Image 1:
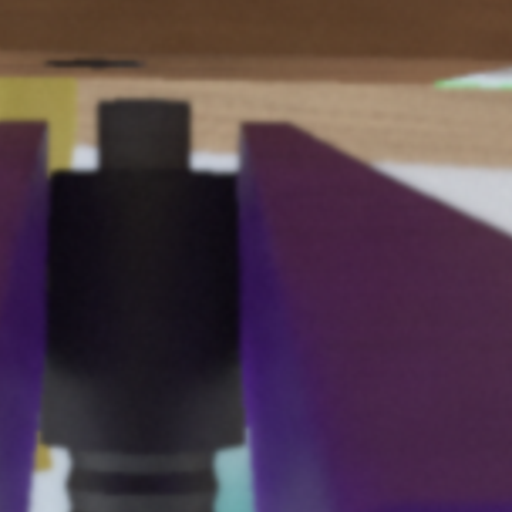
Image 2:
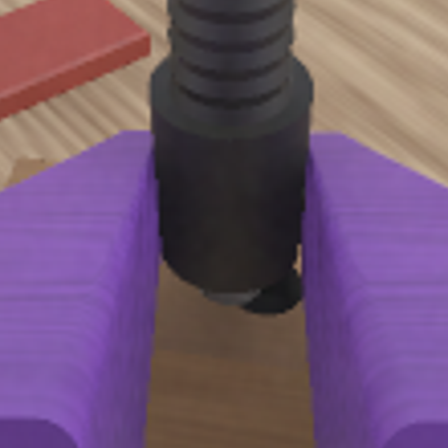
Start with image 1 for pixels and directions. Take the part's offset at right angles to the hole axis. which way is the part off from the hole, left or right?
right
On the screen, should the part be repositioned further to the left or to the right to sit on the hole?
It should be repositioned further to the left.
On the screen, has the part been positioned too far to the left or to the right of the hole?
It has been positioned too far to the right.
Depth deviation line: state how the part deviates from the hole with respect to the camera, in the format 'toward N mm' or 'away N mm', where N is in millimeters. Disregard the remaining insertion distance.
toward 2 mm
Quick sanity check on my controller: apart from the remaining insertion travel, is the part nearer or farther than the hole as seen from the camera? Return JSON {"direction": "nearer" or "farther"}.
{"direction": "nearer"}
